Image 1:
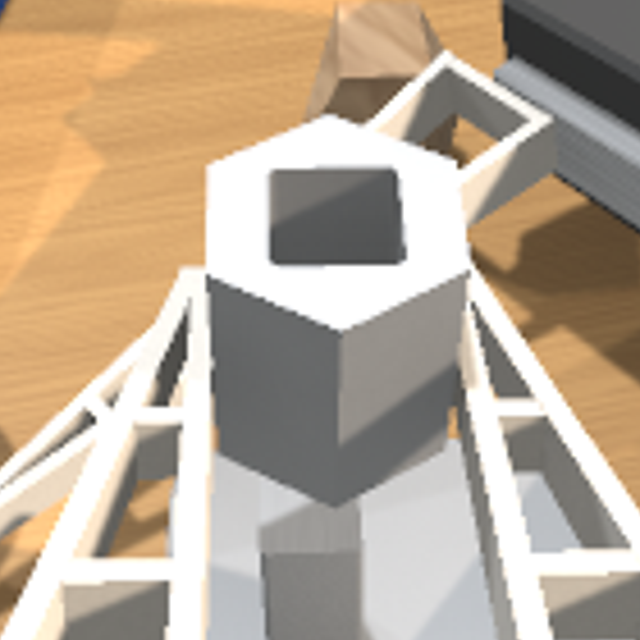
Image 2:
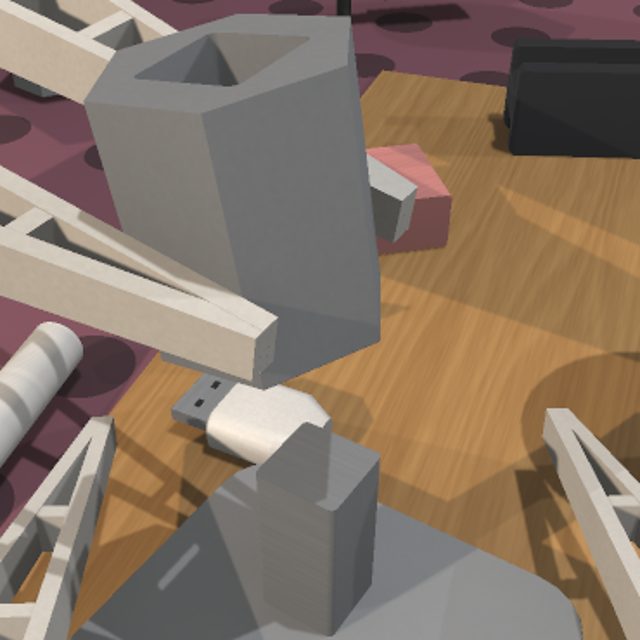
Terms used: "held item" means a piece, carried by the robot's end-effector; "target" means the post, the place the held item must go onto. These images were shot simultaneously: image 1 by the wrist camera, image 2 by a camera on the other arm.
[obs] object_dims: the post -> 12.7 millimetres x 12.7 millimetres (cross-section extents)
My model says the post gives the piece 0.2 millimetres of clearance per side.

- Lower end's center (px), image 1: (328, 400)
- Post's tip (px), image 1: (309, 512)
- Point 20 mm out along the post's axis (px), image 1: (304, 400)
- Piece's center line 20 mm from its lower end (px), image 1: (332, 285)
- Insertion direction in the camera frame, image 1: [0.04, 0.76, 0.64]
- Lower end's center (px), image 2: (275, 317)
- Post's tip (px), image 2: (318, 464)
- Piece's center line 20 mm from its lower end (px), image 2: (242, 157)
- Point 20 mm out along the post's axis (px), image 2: (319, 347)
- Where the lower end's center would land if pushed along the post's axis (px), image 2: (280, 463)
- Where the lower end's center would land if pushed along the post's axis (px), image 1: (332, 539)
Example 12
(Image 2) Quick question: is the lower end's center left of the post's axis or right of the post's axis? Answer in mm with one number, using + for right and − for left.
-5.2
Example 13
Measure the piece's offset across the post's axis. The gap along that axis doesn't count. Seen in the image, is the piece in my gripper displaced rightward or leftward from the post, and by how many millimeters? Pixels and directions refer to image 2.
Leftward, 5.2 mm
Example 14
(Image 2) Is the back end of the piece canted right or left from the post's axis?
Left
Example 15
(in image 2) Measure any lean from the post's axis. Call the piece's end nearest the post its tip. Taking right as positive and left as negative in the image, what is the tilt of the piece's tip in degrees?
8°
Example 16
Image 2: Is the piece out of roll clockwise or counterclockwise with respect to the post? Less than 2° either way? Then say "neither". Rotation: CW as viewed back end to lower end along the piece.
neither
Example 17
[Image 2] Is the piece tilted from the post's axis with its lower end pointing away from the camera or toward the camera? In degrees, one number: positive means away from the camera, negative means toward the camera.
-3
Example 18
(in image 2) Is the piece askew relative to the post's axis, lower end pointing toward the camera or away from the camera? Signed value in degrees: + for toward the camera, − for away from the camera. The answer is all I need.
3
